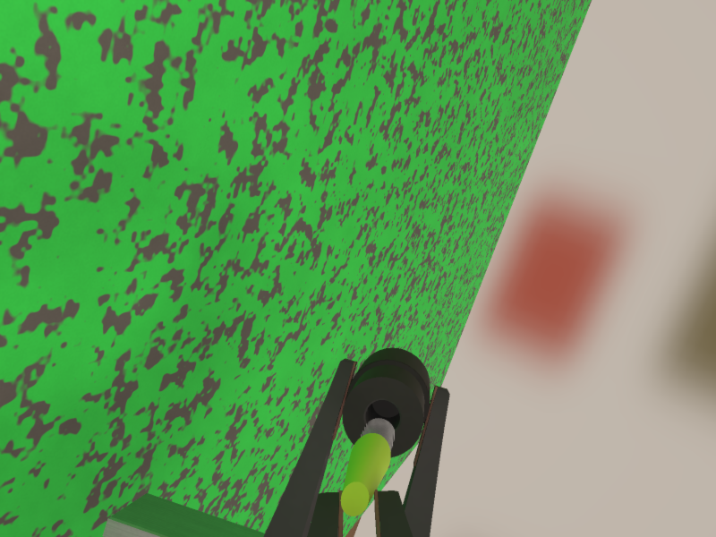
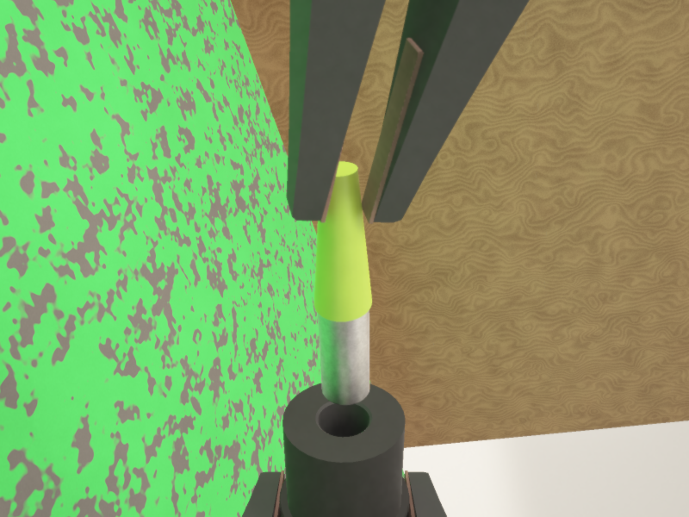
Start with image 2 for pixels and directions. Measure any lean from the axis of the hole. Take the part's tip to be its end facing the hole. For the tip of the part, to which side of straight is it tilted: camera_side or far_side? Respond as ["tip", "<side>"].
["tip", "far_side"]

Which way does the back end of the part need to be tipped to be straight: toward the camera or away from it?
The back end needs to be tipped away from the camera.

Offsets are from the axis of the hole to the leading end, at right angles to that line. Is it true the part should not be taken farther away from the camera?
No
